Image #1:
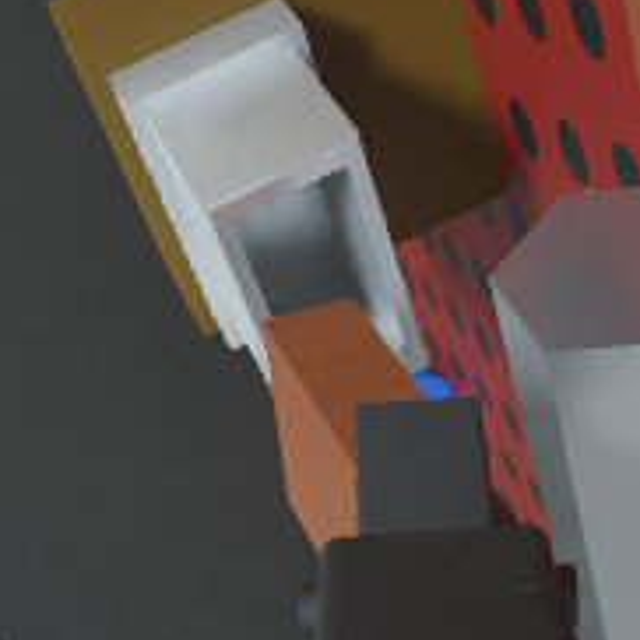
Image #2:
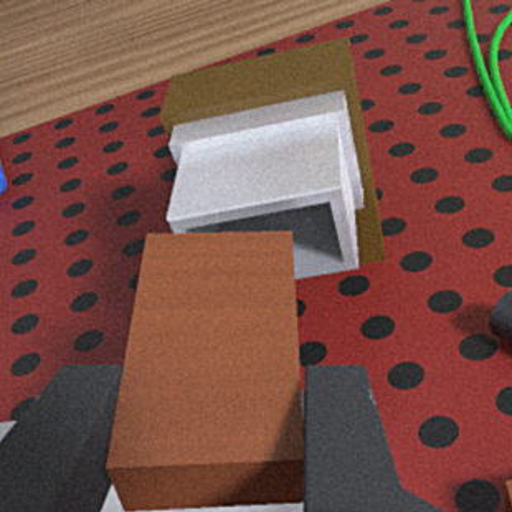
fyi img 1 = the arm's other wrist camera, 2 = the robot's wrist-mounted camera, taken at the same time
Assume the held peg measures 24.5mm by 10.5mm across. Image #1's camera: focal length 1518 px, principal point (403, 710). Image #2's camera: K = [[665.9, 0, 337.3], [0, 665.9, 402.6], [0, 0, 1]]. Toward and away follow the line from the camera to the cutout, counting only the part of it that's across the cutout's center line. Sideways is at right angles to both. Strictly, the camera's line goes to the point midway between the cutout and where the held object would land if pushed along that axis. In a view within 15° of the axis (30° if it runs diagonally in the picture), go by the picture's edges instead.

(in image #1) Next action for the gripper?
Tilt the held peg's back end 2 degrees away from the camera, pivoting on its leading end. Turn it 13 degrees counterclockwise, as seen from its back end. Shift the held peg 7.4 mm right and 4.5 mm toward the camera. Then slide it straight in.
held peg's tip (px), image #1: (319, 403)
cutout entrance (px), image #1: (326, 294)
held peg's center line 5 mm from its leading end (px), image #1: (334, 426)
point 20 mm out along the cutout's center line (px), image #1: (388, 388)
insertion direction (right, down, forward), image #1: [-0.36, -0.68, 0.63]
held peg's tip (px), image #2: (223, 257)
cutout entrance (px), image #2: (266, 245)
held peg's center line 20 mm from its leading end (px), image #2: (219, 337)
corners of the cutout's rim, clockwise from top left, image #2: (184, 229), (330, 201), (344, 261), (209, 285)
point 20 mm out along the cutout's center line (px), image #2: (261, 316)
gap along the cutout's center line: 10.4 mm
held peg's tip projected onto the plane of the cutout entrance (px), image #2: (227, 222)
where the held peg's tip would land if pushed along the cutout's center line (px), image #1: (290, 355)
